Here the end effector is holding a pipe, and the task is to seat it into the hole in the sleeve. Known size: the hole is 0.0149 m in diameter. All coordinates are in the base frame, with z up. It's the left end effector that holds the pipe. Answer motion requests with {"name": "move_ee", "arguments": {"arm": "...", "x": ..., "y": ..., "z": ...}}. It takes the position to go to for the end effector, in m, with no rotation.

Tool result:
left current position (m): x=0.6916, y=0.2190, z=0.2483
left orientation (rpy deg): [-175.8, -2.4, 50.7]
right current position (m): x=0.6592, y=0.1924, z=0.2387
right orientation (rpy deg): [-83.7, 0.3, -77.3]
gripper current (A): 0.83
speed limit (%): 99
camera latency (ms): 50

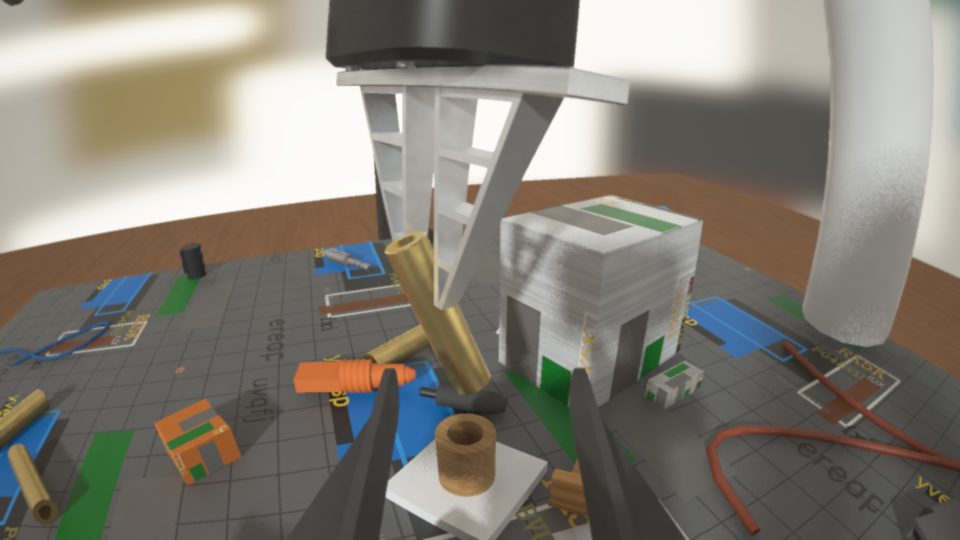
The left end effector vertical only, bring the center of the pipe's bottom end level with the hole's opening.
{"name": "move_ee", "arguments": {"arm": "left", "x": 0.6916, "y": 0.2190, "z": 0.2244}}
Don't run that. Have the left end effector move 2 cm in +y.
{"name": "move_ee", "arguments": {"arm": "left", "x": 0.6916, "y": 0.2390, "z": 0.2483}}
